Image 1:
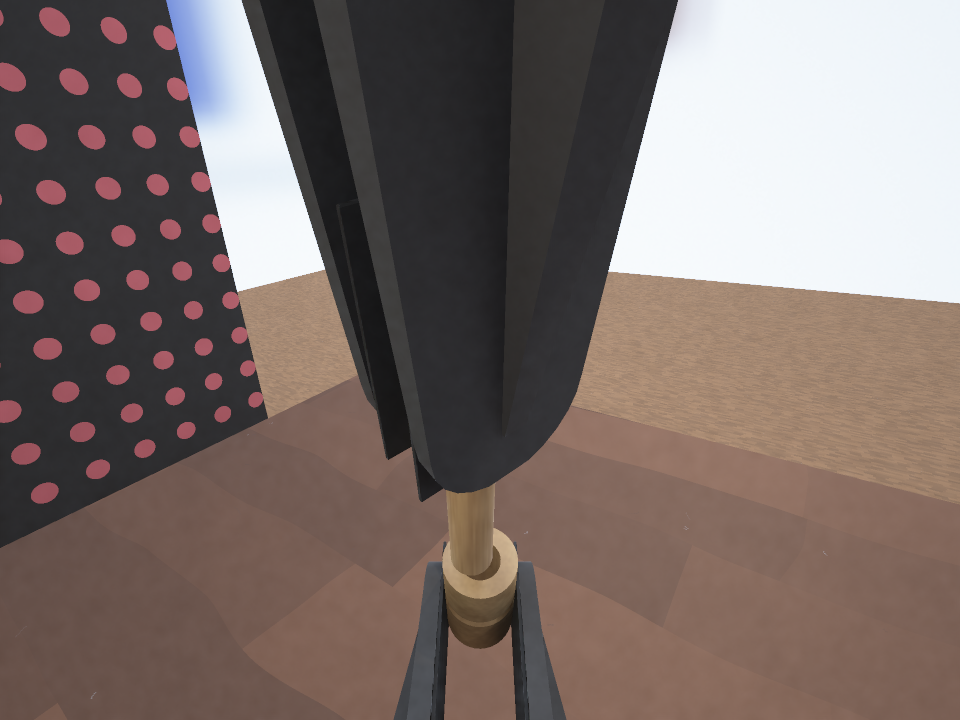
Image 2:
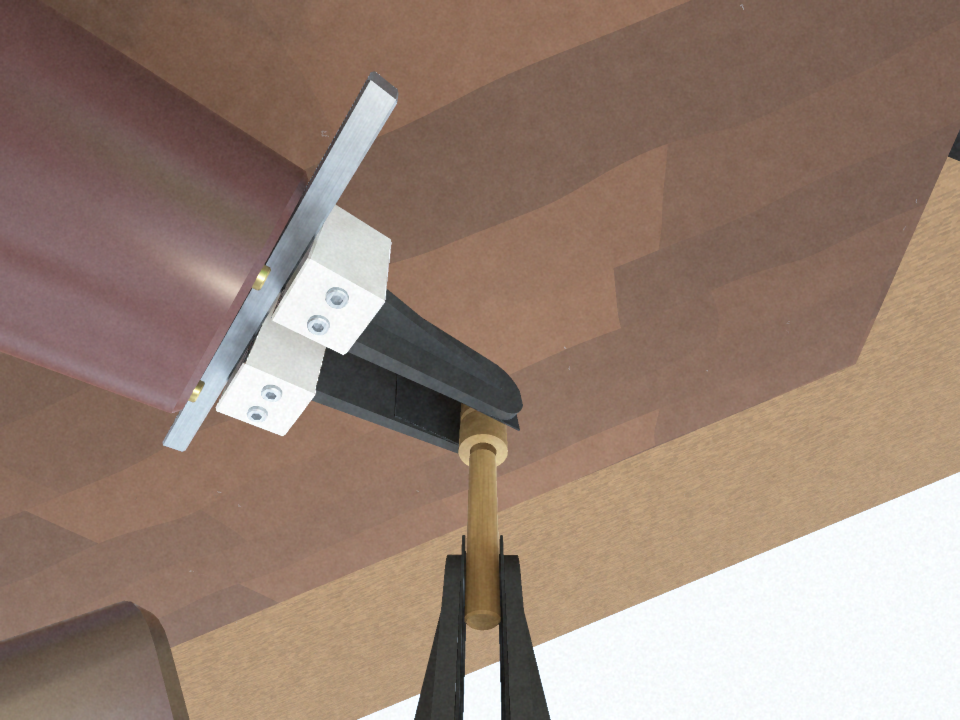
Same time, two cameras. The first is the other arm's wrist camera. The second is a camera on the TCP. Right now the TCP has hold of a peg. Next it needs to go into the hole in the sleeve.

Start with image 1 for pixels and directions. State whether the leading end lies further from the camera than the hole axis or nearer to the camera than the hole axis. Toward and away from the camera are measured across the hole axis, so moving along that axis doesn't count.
Nearer

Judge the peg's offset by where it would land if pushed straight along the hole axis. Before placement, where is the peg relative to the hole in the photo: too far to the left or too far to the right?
It's too far to the left.

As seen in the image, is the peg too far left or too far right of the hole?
Too far left
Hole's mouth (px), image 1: (480, 559)
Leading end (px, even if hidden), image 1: (471, 556)
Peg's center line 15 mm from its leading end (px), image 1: (470, 505)
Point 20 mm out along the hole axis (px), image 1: (480, 492)
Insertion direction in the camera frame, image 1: [0.00, 0.75, 0.66]
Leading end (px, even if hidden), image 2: (482, 457)
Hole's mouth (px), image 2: (483, 452)
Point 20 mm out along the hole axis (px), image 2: (483, 515)
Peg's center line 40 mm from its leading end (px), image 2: (482, 614)
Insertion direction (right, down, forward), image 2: [0.01, -0.57, 0.82]
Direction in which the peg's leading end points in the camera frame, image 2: [0.01, -0.57, 0.82]
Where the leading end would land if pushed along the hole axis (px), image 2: (482, 447)
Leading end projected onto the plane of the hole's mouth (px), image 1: (471, 567)

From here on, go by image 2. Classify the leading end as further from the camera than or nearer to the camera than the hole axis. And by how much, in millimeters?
Nearer, 1.9 mm

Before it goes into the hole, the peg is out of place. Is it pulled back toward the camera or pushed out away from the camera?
Pulled back
